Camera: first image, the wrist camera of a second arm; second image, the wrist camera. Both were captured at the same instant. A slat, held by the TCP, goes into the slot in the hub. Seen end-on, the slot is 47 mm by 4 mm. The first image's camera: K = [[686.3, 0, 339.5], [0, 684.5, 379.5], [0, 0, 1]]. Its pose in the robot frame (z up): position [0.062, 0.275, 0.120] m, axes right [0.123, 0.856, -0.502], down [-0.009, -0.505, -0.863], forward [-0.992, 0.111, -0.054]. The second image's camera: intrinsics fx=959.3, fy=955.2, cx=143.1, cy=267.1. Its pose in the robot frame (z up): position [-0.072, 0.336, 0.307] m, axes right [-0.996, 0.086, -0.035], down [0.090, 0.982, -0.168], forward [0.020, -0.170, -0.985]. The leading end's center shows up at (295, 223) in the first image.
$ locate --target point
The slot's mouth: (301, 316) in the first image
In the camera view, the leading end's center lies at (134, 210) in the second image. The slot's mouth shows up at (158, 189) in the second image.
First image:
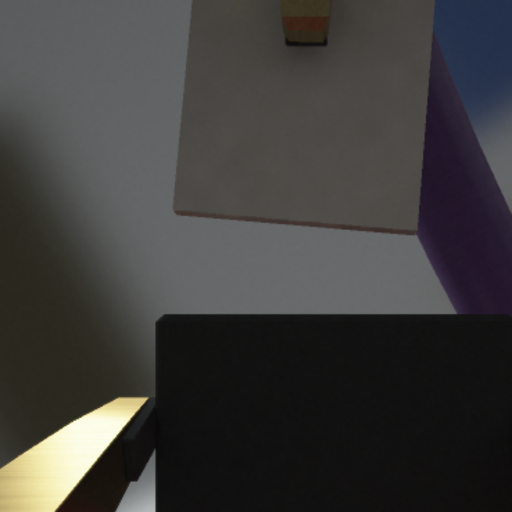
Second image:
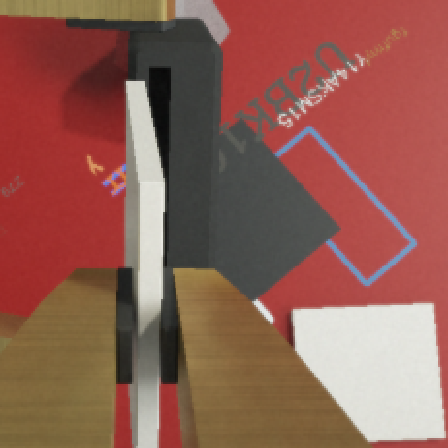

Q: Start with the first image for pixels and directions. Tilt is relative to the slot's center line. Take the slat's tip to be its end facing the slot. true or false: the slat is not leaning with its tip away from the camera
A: true
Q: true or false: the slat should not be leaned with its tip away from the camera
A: false
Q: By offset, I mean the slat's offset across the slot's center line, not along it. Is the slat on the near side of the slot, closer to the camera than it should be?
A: Yes
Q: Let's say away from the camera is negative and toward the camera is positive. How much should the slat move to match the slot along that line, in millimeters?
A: -5 mm
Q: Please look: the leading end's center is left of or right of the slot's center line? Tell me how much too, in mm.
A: left, 1 mm
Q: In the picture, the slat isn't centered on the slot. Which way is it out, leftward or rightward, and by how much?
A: Leftward, 1 mm
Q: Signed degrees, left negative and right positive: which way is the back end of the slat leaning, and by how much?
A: +5°
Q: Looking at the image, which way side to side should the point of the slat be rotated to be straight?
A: Right
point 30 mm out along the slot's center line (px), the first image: (301, 164)
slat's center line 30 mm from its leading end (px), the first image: (308, 69)
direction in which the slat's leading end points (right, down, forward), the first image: [-0.08, 1.00, -0.05]
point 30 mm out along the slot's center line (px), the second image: (163, 238)
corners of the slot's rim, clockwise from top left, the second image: (149, 66), (170, 66), (166, 301), (146, 301)
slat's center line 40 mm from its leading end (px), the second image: (145, 317)
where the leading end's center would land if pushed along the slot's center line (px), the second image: (133, 183)
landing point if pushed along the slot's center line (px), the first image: (295, 313)
